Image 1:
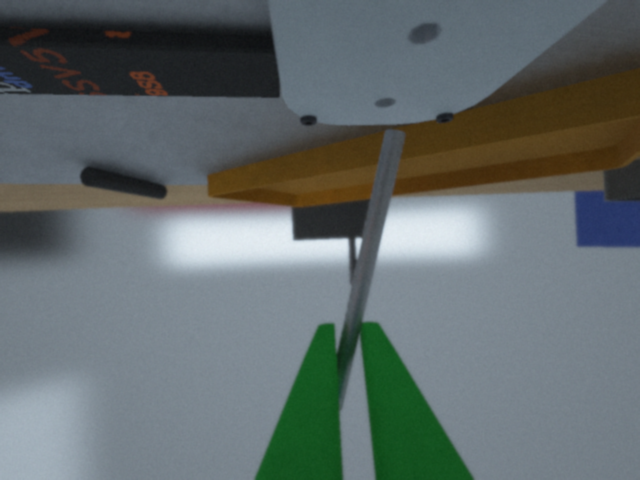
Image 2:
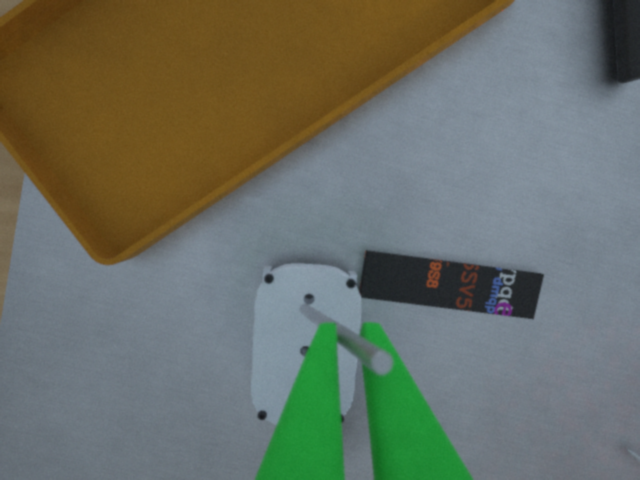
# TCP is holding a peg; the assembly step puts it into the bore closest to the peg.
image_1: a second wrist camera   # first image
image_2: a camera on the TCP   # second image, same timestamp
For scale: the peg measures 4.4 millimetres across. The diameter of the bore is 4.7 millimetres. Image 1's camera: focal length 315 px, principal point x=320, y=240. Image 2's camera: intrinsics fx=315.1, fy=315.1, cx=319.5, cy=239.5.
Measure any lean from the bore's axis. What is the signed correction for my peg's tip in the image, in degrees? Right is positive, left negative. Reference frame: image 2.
13°
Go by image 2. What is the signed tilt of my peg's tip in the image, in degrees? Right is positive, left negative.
-13°
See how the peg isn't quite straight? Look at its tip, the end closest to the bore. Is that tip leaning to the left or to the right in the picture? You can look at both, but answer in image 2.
Left
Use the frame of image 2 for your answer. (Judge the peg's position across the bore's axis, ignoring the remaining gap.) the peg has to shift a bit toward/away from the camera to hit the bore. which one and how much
toward, 1.8 mm
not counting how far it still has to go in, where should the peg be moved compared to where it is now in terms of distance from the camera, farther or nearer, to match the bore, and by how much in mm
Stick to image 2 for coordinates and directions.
nearer, 1.8 mm
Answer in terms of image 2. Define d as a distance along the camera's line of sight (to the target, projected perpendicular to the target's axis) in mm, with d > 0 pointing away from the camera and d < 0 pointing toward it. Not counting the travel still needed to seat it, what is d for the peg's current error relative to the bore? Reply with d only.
1.8
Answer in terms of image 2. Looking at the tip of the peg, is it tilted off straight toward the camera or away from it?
Away
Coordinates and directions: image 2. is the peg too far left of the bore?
yes
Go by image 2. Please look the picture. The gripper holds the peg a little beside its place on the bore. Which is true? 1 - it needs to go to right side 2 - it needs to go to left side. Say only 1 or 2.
1
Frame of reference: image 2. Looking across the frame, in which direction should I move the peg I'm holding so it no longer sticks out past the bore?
To the right.
